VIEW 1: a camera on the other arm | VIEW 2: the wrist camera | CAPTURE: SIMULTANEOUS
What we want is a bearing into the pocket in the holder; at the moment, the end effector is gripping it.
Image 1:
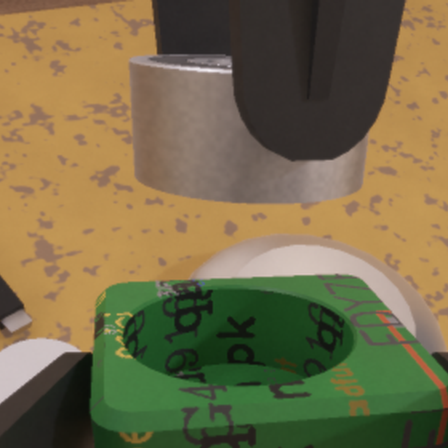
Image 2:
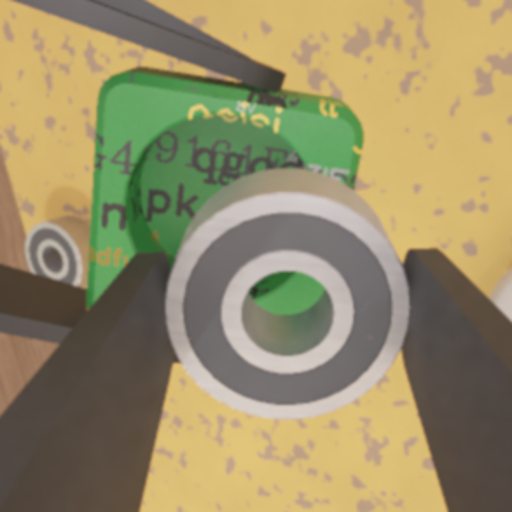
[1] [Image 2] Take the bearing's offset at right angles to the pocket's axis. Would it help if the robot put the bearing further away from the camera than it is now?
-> No

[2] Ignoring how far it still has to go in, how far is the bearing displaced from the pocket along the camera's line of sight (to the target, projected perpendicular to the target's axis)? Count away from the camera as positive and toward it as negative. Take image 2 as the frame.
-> +4.1 mm

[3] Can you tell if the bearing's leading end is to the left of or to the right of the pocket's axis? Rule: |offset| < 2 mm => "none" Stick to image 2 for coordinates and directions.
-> Right
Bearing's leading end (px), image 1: (249, 176)
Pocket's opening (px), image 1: (238, 328)
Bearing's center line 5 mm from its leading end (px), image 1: (250, 146)
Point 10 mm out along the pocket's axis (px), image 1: (239, 273)
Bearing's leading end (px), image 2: (285, 276)
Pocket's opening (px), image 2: (221, 214)
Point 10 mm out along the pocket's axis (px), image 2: (218, 227)
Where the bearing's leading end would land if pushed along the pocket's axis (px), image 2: (285, 242)
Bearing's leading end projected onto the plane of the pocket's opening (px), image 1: (246, 296)
